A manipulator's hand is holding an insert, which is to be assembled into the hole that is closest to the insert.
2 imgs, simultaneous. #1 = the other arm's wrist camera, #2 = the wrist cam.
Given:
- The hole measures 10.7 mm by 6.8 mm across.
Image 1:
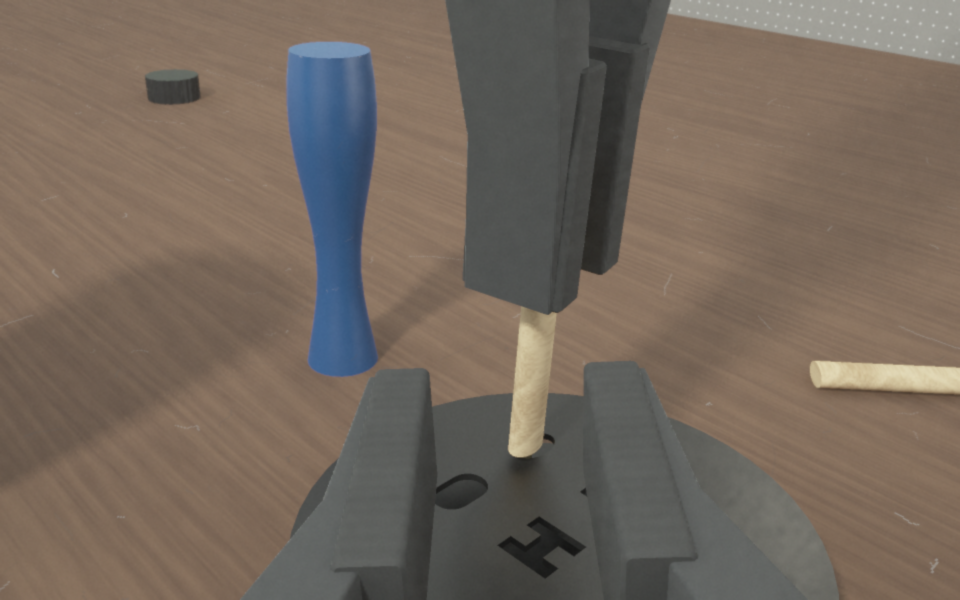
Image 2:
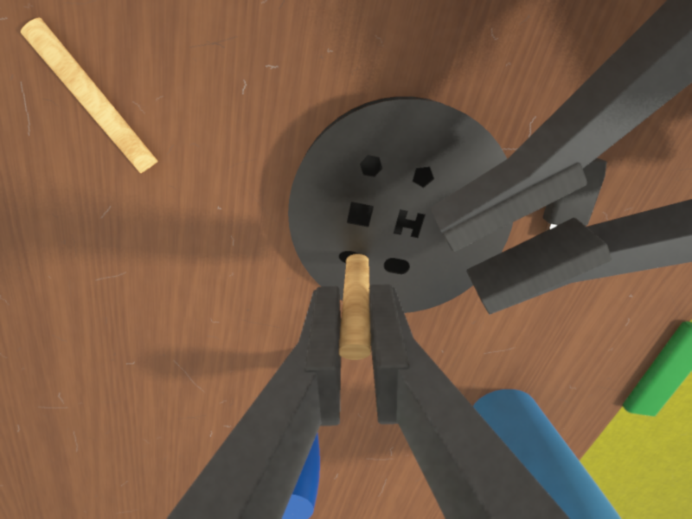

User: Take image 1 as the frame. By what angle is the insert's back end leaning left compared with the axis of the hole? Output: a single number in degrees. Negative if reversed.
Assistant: -1
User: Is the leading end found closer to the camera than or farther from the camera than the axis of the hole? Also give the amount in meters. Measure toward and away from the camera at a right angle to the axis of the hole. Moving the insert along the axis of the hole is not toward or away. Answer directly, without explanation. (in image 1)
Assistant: 0.0028 m closer
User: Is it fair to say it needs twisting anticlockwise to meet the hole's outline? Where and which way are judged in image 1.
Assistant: No
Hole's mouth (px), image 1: [534, 445]
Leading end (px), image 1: [525, 444]
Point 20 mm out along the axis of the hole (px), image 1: [540, 363]
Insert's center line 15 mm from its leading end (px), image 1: [531, 382]
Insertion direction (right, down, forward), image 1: [-0.04, 0.89, 0.45]
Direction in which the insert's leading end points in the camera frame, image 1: [-0.06, 0.90, 0.44]
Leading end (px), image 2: [357, 260]
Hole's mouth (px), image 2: [350, 257]
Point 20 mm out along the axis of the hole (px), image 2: [350, 279]
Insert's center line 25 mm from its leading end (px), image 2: [356, 289]
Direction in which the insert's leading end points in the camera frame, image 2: [0.04, -0.45, 0.89]
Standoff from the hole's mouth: 0.0021 m
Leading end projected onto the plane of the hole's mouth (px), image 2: [357, 258]
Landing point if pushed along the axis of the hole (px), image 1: [525, 452]
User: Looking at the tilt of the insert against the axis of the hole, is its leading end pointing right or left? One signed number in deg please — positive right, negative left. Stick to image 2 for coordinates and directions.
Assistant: 2
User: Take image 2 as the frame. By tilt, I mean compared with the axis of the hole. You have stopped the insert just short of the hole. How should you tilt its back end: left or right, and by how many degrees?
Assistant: Right, 2°
